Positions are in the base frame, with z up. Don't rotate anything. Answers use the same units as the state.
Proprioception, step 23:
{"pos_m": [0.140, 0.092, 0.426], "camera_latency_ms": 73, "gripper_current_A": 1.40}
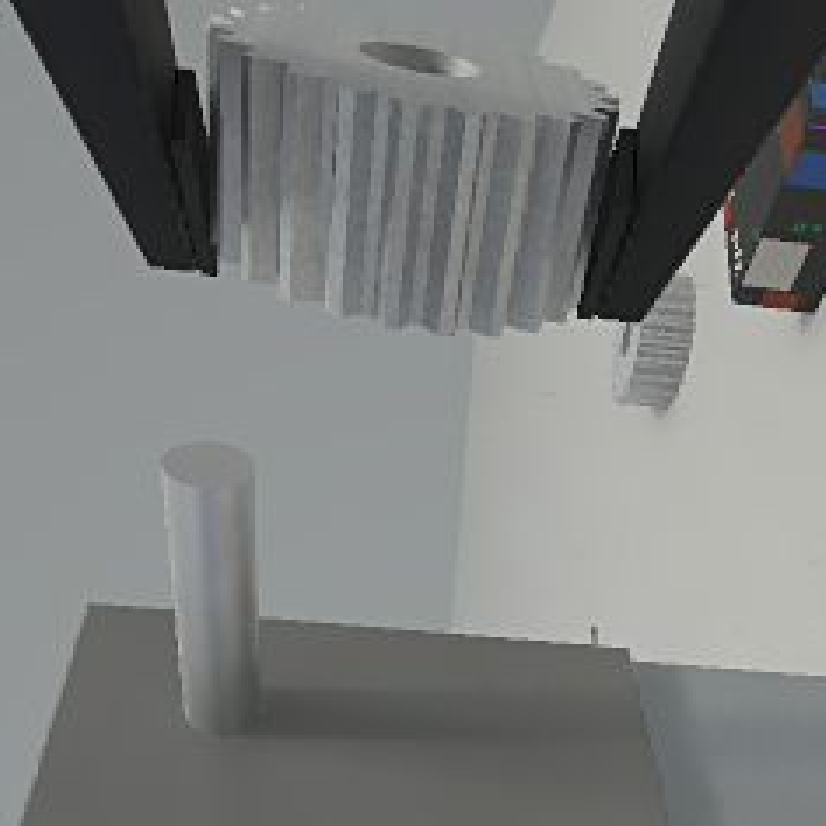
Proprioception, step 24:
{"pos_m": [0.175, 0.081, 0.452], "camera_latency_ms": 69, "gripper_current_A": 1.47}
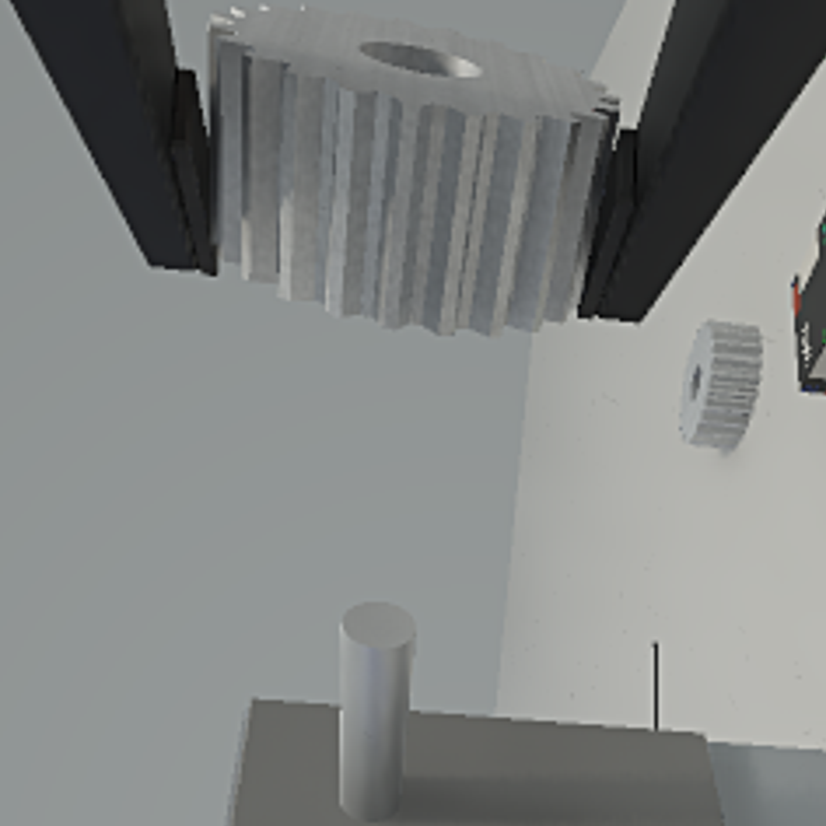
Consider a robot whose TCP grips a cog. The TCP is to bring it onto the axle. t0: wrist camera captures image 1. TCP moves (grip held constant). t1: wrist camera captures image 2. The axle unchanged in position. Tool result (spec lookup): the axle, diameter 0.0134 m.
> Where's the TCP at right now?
[0.175, 0.081, 0.452]
